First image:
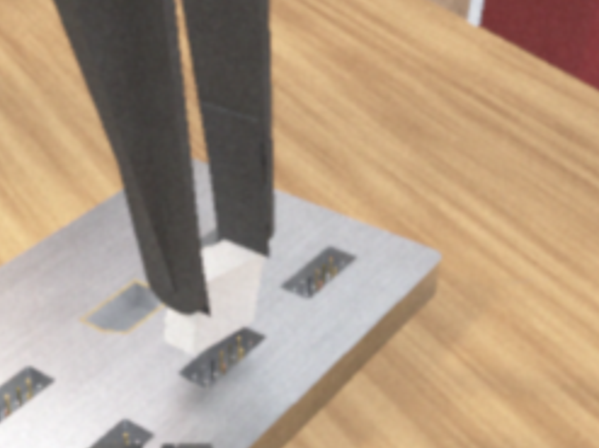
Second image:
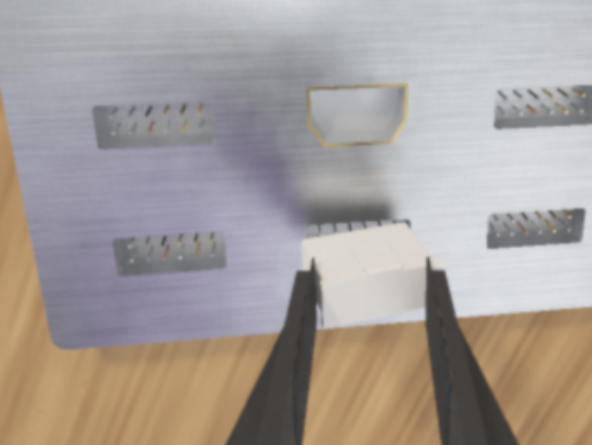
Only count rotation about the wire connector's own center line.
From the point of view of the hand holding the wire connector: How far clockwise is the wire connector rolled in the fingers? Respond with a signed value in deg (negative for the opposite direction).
0
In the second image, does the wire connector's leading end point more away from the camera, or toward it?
Away
